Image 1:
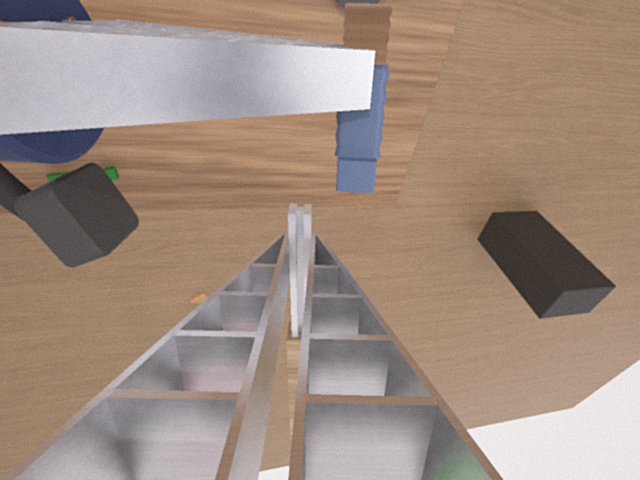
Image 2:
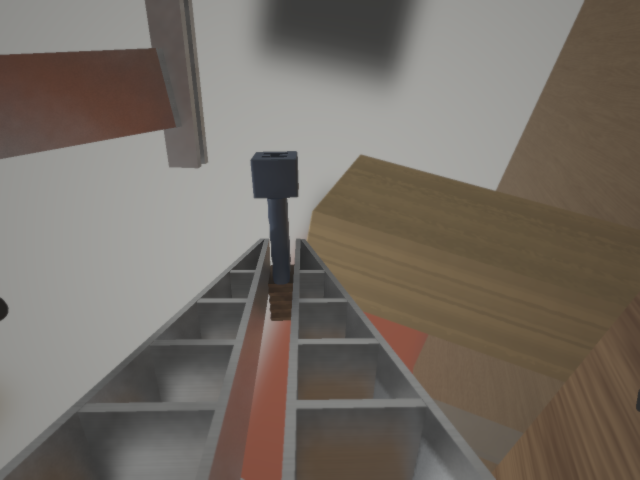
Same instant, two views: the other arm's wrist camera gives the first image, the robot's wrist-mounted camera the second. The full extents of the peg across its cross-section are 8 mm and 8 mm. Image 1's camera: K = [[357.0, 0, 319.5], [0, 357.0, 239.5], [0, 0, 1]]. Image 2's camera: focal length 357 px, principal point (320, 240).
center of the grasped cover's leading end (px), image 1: (355, 185)
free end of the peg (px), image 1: (300, 208)
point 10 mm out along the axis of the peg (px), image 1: (299, 182)
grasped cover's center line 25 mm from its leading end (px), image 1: (359, 122)
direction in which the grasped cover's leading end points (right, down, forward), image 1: [-0.02, 0.86, 0.50]
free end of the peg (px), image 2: (189, 164)
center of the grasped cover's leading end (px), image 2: (275, 155)
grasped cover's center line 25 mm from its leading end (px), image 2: (279, 225)
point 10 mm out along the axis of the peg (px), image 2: (193, 199)
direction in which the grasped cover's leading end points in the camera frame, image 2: [-0.01, -0.92, -0.40]
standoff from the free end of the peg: 0.5 mm
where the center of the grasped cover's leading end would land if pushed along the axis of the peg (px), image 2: (274, 153)
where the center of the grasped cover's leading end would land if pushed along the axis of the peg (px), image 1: (355, 186)
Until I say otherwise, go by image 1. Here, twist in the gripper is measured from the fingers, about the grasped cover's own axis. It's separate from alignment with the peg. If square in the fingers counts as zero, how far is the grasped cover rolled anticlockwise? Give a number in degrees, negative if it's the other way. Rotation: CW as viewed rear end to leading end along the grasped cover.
0
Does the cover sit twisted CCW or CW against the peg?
It sits twisted 5° CW.
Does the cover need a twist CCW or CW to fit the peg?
It needs a 5° twist CCW.
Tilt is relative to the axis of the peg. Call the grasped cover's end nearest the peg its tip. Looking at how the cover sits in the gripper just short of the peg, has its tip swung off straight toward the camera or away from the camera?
Its tip has swung 2° toward the camera.
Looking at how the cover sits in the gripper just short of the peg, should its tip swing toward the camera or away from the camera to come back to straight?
Its tip should swing 2° away from the camera.
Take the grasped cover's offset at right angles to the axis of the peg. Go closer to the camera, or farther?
Closer.
